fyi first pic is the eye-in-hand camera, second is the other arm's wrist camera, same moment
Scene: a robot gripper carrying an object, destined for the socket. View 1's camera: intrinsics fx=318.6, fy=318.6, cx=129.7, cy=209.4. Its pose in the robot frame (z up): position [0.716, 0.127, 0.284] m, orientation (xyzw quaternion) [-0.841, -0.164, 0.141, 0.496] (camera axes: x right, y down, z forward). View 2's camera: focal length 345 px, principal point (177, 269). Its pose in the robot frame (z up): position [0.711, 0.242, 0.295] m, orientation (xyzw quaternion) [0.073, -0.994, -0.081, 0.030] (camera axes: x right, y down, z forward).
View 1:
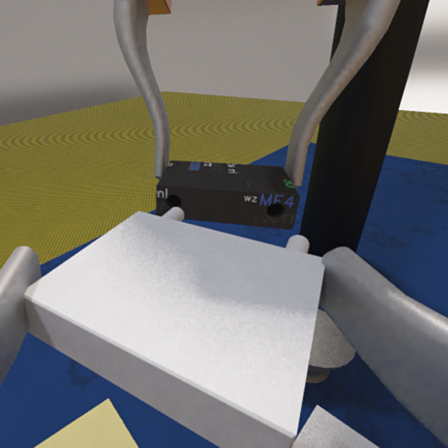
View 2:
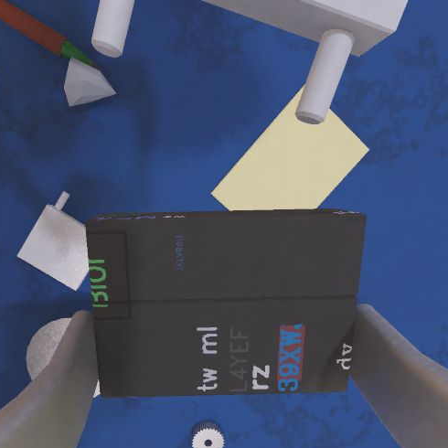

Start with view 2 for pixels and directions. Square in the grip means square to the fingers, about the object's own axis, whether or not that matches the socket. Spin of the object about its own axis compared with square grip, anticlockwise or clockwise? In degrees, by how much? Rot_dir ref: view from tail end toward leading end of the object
1 degree anticlockwise
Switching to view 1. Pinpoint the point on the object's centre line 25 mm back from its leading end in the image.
(203, 265)
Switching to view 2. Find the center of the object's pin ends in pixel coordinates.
(209, 86)
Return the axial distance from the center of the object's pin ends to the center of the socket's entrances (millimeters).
23.0
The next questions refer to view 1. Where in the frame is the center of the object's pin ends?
(232, 226)
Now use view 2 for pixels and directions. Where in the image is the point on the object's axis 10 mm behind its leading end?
(227, 26)
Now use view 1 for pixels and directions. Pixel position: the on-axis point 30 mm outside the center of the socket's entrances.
(222, 244)
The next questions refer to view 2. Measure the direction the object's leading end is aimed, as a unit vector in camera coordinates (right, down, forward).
[-0.29, 0.93, 0.22]
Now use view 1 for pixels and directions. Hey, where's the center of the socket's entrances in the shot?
(222, 206)
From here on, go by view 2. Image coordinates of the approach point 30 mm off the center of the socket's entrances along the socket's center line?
(223, 48)
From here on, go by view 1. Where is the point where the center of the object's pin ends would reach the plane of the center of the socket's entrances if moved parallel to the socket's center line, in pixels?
(231, 200)
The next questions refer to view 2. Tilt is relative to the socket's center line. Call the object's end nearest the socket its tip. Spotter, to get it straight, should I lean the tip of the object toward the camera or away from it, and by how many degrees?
Away from the camera, 3°
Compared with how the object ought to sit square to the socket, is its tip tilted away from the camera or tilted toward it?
Toward it
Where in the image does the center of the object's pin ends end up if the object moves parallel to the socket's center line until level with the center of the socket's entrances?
(209, 215)
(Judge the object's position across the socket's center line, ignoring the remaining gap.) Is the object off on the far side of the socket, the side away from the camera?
No
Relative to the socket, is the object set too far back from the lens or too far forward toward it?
Too far forward toward the lens, 3.2 mm.
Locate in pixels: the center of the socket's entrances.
(221, 213)
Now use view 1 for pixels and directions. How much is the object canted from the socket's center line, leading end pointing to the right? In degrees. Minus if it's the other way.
+18
